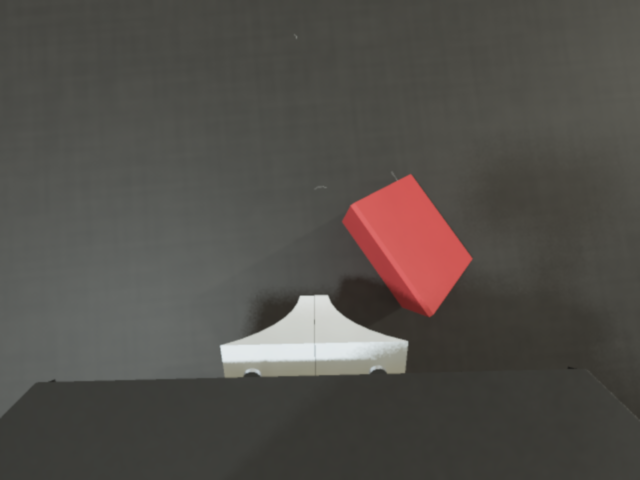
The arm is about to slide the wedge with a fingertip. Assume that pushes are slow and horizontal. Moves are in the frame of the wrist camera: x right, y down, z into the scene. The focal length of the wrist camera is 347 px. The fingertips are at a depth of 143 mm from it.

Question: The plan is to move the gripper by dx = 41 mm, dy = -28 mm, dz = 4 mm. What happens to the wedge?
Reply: It slides along with almost no turn.

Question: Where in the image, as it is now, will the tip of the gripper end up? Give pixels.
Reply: [412, 242]

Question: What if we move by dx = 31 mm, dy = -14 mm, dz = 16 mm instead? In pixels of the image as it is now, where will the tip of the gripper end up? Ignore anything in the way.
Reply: [381, 273]

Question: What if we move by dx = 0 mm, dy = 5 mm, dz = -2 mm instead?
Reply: [313, 325]
